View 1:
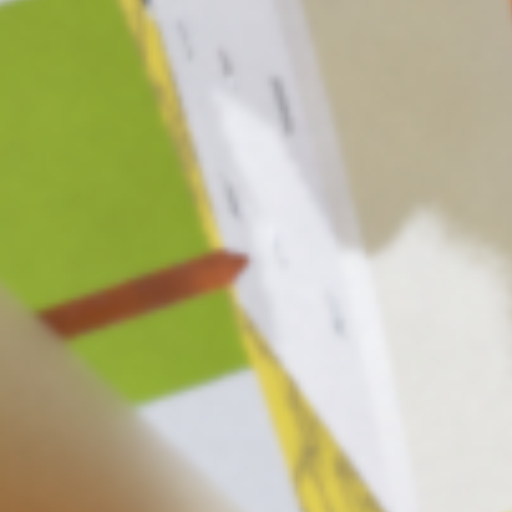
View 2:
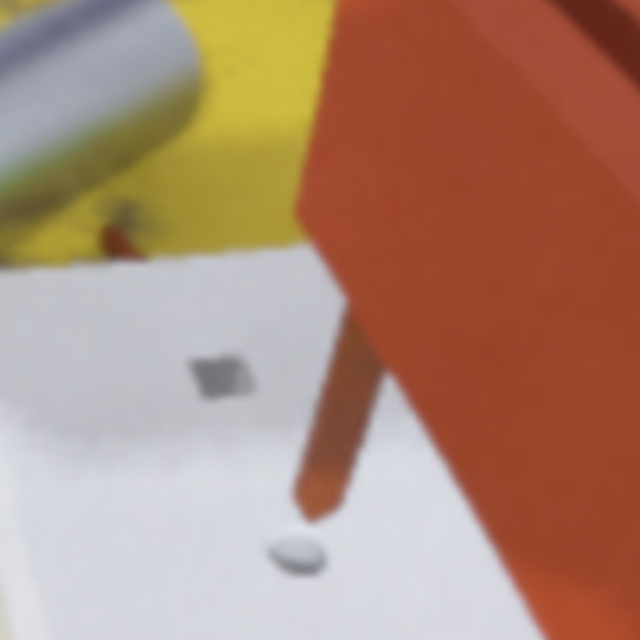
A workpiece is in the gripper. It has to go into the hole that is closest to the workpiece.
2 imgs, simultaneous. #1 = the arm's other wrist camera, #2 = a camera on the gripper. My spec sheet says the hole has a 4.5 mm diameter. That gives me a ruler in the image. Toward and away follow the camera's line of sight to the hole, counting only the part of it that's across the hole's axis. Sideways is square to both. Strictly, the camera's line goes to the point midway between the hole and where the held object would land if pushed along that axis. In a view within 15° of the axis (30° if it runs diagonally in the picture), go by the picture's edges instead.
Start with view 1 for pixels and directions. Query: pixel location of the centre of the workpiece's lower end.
[248, 259]
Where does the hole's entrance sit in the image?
[277, 249]
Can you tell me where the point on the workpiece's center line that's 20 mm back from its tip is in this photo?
[77, 317]
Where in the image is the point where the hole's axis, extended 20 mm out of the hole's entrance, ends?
[106, 307]
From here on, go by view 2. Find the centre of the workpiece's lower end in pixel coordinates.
[310, 519]
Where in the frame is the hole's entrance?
[300, 550]
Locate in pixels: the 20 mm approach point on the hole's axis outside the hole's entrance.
[362, 351]
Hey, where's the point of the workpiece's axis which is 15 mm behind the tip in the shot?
[356, 368]
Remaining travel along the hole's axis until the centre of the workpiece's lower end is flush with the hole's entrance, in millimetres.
3.4 mm
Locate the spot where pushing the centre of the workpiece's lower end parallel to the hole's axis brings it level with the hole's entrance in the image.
[300, 550]
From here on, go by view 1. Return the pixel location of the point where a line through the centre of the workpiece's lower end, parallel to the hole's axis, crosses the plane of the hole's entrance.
[277, 249]
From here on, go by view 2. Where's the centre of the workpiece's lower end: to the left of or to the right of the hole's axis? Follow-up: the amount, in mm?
0.0 mm
